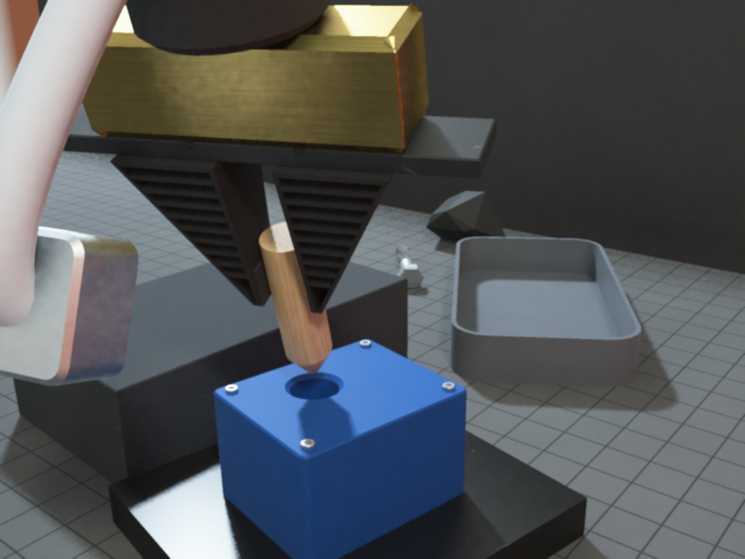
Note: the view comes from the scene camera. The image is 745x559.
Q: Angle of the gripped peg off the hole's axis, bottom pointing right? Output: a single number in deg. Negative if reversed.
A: 7
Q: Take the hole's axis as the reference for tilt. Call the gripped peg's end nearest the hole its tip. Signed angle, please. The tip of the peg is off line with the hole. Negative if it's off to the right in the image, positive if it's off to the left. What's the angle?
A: -7°
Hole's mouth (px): (314, 385)
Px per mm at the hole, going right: 2.7
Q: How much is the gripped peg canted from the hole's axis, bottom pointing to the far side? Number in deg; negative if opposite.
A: 18
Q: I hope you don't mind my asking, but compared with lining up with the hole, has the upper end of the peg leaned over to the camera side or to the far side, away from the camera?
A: Camera side
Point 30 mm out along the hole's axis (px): (311, 309)
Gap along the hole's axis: 7 mm
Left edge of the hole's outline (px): (289, 386)
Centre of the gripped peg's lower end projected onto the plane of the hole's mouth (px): (313, 384)
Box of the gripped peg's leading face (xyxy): [306, 364, 319, 373]
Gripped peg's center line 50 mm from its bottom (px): (289, 258)
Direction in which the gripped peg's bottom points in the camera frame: [0.11, 0.78, 0.61]
